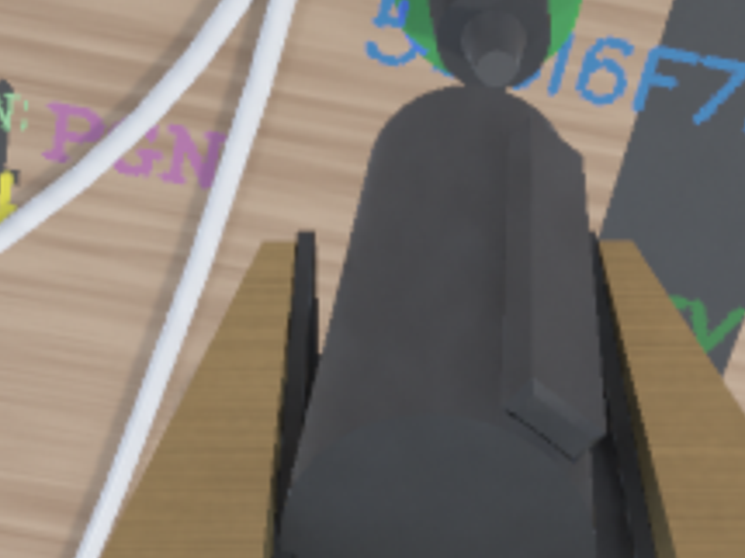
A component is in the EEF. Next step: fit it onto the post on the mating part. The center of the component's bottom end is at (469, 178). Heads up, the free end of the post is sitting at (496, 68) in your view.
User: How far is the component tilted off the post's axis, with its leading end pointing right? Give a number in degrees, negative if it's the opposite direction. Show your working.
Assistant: Leading end at (469, 178)
30 mm back along its center line: (451, 376)
If it were straight, that would be at (486, 417)
The difference has a component of 29.8 px left
At about 15.95 px/mm, that's 29.8 / 15.95 = 1.9 mm
Its tail end leans asin(1.9 / 30) = 4° that way, so its leading end points right
So: 4

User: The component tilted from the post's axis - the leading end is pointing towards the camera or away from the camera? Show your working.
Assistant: If it were straight, the component would be seen about 30° from end-on
It's seen about 24° from end-on
Its tail end leans 30 - 24 = 6° towards the camera, so its leading end points away from the camera
So: Away

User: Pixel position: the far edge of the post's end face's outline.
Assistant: (498, 86)

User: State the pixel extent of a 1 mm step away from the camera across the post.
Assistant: 9.7

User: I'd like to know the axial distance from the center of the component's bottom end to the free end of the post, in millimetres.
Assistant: 20.4

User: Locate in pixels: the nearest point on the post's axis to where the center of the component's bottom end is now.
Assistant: (510, 179)

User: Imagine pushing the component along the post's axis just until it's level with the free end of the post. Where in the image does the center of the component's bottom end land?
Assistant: (461, 68)
